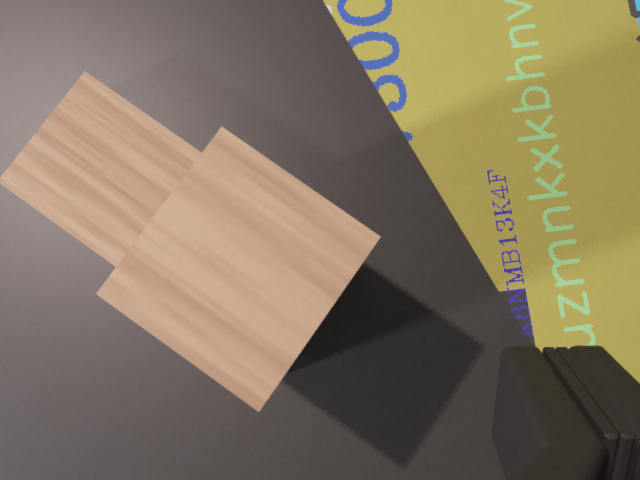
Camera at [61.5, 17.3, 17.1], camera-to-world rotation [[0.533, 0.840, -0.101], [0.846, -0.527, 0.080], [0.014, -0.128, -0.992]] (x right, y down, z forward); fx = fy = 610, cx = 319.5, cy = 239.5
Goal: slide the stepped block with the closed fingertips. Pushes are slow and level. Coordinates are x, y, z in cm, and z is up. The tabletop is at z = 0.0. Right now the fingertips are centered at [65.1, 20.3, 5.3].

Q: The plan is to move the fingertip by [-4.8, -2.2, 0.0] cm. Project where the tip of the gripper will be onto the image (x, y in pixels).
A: [314, 242]

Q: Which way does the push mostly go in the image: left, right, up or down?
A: left

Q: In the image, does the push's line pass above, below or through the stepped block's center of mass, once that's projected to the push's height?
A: Above it

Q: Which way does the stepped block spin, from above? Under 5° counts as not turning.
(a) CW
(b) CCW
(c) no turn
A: b
